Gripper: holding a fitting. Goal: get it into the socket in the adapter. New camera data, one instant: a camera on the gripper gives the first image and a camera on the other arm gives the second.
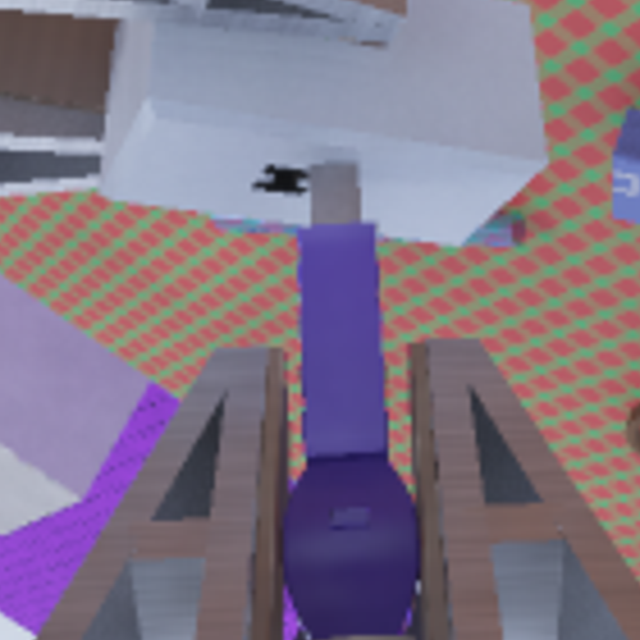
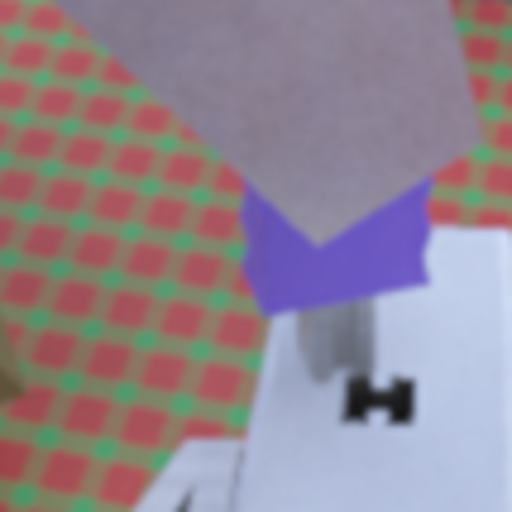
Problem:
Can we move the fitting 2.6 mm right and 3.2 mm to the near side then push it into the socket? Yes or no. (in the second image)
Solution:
No. Twist the fitting 22° clockwise, as seen from its back end. Then make that move, and push it straight in.
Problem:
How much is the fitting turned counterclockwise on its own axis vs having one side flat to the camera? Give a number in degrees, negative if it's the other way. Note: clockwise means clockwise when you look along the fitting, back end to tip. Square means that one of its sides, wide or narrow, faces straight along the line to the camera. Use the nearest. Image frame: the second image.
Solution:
+17
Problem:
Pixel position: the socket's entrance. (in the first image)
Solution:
(285, 180)
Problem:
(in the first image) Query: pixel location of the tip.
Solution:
(334, 173)
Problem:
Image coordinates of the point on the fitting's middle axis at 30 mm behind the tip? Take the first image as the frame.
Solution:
(354, 605)
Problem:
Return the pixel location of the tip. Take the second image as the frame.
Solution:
(336, 362)
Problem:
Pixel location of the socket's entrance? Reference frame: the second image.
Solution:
(379, 400)
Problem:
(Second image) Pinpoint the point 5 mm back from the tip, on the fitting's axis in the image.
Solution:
(335, 293)
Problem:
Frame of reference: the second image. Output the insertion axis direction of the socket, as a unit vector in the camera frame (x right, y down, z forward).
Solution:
[-0.01, 0.90, 0.43]
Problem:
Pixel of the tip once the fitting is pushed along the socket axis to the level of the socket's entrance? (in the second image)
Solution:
(336, 365)
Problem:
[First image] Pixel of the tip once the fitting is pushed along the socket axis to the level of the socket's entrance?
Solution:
(334, 170)
